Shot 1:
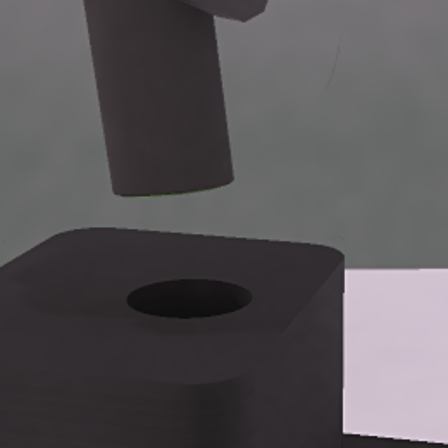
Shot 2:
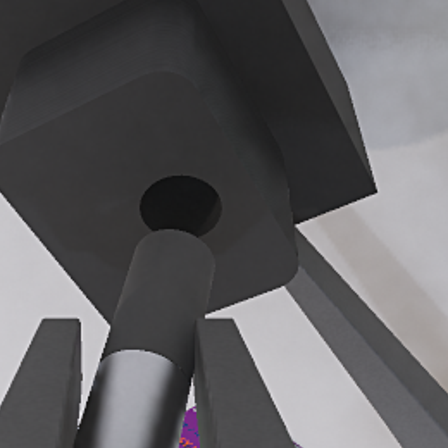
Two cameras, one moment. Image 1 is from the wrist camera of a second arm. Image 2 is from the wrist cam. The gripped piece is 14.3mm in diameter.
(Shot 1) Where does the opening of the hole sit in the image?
[189, 297]
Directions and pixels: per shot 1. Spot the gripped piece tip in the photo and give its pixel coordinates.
[174, 188]
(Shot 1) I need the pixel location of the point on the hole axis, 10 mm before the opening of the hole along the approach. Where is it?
[186, 218]
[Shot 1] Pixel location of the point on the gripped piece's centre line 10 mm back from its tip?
[162, 102]
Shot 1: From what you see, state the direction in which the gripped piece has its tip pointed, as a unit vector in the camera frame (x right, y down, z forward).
[0.09, 0.95, 0.30]
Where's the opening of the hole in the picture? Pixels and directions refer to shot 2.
[180, 208]
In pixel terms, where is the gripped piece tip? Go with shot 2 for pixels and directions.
[174, 260]
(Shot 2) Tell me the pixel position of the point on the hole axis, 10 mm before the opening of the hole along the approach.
[180, 243]
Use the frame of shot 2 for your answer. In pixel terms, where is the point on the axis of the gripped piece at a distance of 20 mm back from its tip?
[153, 341]
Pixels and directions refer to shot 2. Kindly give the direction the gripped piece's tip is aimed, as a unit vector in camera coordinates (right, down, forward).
[0.20, -0.61, 0.77]
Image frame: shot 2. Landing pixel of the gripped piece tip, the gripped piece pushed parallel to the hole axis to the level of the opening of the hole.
[175, 212]
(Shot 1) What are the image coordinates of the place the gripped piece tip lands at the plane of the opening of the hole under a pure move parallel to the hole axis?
[179, 297]
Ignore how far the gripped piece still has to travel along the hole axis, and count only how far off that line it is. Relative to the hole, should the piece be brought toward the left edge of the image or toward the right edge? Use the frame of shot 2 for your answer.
It should be brought toward the right edge.
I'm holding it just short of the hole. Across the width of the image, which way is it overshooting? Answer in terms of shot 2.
To the left.
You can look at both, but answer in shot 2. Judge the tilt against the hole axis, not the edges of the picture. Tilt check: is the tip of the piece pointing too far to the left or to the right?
right
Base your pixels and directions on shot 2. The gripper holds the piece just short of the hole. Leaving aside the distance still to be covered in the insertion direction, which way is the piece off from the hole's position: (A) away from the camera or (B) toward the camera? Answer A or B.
A
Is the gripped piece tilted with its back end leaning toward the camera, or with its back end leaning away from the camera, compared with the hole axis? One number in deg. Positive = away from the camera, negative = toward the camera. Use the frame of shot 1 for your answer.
7.1
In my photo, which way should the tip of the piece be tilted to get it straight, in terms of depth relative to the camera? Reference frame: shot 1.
Away from the camera
